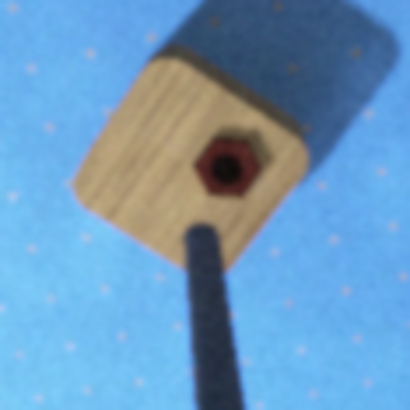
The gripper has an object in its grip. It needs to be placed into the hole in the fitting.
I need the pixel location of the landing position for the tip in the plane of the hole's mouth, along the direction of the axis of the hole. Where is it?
[212, 159]

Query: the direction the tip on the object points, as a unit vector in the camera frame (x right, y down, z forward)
[-0.11, -0.28, 0.95]

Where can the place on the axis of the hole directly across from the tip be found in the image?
[220, 250]

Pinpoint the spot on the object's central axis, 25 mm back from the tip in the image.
[208, 299]

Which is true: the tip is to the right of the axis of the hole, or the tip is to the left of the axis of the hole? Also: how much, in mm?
4.2 mm left

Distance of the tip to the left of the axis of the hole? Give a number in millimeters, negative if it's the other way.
4.2

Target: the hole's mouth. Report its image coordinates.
[227, 169]

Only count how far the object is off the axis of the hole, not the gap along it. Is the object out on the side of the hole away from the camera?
No

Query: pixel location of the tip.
[201, 238]

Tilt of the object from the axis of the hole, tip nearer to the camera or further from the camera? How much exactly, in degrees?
0.1 degrees nearer

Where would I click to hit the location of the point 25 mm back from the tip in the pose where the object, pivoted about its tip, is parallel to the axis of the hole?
[193, 298]

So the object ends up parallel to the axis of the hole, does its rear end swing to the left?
yes

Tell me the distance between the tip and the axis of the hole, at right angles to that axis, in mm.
4.8

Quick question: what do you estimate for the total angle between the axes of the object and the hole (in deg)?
6.1
